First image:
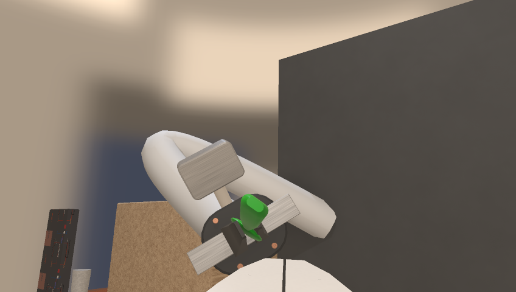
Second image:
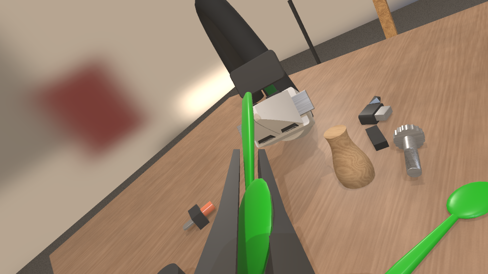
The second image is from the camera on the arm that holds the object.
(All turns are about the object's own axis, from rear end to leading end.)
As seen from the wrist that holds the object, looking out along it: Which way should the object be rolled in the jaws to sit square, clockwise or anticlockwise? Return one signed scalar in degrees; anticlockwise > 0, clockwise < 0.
+25
